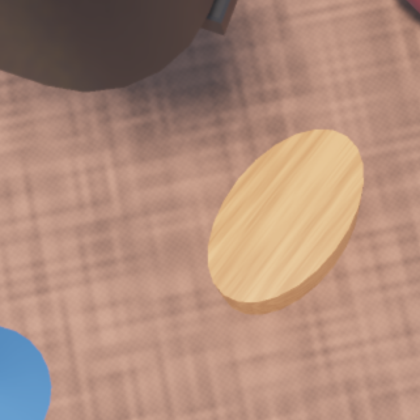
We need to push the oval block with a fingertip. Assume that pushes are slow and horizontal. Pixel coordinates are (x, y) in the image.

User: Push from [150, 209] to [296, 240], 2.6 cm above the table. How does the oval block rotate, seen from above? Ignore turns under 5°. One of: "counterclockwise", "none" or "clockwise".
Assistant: counterclockwise
